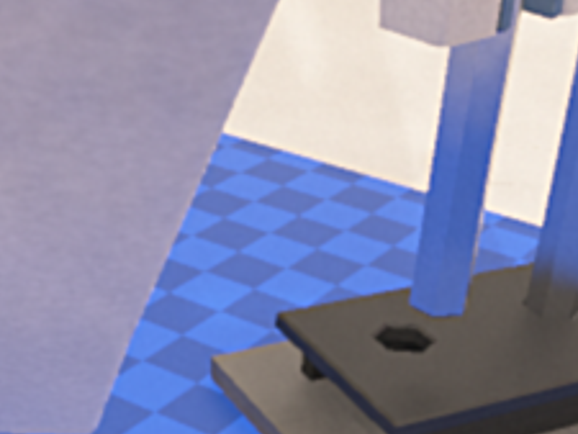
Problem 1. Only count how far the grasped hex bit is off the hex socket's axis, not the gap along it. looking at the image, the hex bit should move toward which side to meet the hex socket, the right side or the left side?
the left side
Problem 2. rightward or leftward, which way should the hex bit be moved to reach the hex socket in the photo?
leftward
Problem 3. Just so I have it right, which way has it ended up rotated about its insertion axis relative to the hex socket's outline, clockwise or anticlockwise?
Anticlockwise
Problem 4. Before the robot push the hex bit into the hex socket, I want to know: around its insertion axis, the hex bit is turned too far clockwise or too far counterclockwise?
Too far counterclockwise
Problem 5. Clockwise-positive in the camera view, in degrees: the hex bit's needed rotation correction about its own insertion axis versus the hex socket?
15°
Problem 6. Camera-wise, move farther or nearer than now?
Farther
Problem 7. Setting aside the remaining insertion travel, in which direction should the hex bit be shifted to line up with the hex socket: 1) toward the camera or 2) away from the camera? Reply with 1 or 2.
2
